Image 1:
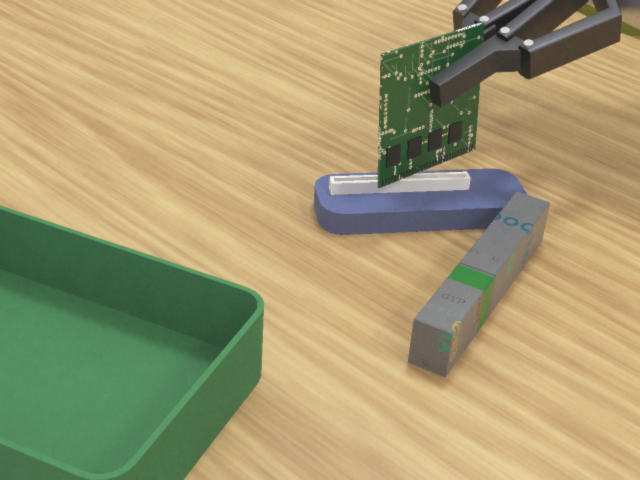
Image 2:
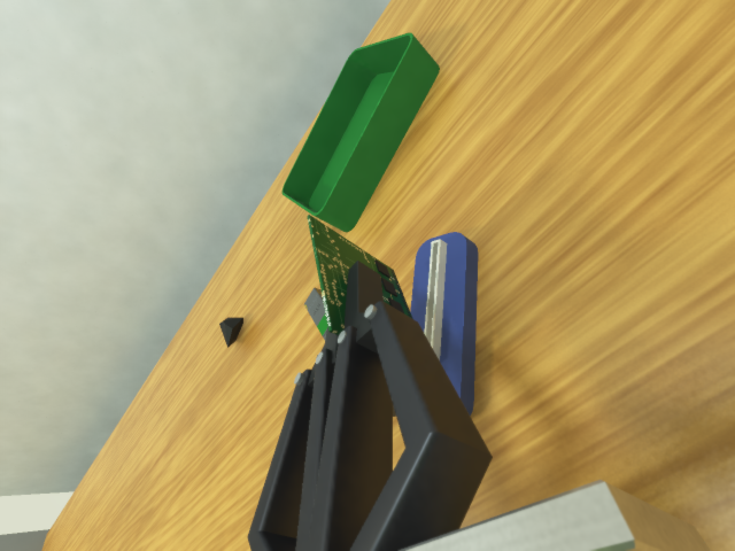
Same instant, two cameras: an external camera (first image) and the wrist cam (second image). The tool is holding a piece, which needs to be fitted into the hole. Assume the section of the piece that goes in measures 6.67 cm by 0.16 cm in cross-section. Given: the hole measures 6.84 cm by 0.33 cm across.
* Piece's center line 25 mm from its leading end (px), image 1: (430, 121)
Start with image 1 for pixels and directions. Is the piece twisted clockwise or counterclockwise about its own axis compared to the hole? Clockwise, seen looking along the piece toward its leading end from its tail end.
Counterclockwise
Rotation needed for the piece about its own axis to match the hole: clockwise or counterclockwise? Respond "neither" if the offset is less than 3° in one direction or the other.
Clockwise
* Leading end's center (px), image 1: (427, 168)
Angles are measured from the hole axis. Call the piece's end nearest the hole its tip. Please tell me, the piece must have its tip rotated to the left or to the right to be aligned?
To the left.
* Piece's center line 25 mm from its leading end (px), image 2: (381, 298)
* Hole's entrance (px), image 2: (431, 297)
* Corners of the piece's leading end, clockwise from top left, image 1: (379, 186), (471, 149), (473, 150), (381, 187)
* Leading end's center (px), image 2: (409, 313)
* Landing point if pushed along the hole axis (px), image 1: (425, 183)
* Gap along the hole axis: 9 mm
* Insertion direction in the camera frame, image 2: [0.72, 0.31, 0.62]
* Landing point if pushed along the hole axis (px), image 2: (419, 317)
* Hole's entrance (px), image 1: (400, 176)
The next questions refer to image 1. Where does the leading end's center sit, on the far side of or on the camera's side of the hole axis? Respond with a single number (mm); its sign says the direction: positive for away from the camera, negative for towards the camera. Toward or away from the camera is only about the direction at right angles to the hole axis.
-3
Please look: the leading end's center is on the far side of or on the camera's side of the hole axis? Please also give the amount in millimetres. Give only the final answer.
3 mm to the camera's side
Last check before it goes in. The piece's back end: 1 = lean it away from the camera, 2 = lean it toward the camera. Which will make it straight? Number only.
2
